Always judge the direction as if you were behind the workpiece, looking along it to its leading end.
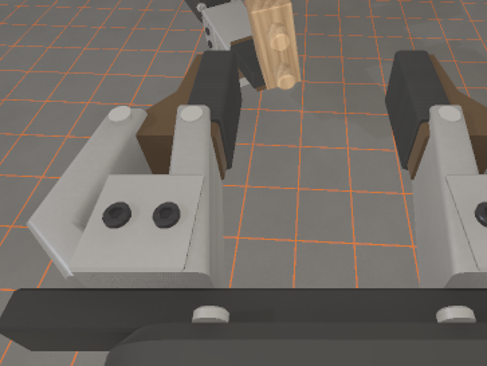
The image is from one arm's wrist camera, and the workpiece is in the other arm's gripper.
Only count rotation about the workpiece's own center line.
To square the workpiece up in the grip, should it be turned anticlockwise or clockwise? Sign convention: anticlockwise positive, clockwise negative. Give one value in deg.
6
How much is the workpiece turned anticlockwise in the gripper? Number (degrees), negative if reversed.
-6
